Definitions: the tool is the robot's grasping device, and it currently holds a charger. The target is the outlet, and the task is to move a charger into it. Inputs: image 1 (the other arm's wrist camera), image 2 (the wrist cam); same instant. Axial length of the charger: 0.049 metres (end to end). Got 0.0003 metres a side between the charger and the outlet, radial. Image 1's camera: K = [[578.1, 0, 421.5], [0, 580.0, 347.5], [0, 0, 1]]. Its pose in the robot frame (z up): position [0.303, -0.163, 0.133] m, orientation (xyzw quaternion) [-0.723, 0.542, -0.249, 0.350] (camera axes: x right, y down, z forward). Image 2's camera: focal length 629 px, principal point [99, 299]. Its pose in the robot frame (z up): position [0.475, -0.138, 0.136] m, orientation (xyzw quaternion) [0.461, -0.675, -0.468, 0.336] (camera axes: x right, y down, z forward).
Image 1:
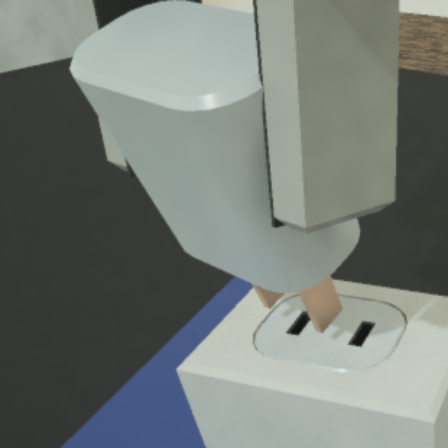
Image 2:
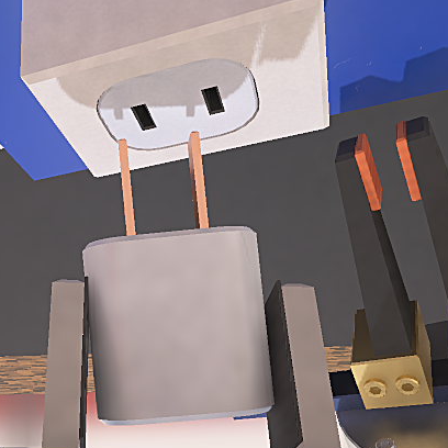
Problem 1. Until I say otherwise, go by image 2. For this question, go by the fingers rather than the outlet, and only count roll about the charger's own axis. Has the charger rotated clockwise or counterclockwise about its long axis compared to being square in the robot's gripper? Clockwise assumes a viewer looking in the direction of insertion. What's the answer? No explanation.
counterclockwise
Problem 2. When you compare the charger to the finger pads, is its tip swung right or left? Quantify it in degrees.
left, 6.2°
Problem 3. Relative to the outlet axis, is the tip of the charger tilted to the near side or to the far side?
near side
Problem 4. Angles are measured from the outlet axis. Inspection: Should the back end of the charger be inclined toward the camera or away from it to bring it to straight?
The back end should be inclined 16.2° toward the camera.
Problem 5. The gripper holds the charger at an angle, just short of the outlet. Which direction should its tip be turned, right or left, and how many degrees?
Right, 1.6 degrees
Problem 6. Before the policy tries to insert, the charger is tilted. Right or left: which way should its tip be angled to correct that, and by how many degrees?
Right, 1.6 degrees
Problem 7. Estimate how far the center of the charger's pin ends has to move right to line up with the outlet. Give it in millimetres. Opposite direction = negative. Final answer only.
4
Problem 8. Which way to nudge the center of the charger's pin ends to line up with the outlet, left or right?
right
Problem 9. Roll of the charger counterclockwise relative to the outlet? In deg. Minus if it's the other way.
-16.6
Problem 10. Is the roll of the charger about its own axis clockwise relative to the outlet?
yes
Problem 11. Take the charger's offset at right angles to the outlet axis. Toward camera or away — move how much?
2 mm toward the camera.
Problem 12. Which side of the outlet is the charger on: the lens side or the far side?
the far side
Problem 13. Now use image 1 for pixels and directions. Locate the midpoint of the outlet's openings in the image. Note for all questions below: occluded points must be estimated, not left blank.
[330, 328]
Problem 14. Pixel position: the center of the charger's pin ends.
[303, 309]
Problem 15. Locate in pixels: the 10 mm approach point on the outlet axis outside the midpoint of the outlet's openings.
[324, 283]
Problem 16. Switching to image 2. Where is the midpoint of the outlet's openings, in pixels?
[178, 109]
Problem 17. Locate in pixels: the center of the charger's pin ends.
[157, 140]
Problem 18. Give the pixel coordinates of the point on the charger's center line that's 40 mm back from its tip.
[179, 361]
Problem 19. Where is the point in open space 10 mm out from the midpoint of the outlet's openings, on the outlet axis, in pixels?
[181, 157]
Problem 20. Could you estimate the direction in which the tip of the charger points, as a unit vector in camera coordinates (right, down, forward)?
[-0.09, -0.99, 0.07]
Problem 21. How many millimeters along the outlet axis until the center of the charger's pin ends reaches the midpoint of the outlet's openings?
4 mm
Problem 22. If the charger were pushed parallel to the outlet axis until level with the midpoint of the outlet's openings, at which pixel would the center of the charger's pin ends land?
[156, 119]
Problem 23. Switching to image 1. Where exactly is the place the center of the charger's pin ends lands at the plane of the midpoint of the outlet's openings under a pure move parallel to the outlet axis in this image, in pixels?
[307, 328]
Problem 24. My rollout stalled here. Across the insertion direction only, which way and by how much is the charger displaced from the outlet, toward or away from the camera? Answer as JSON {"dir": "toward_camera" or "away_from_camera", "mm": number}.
{"dir": "away_from_camera", "mm": 1}
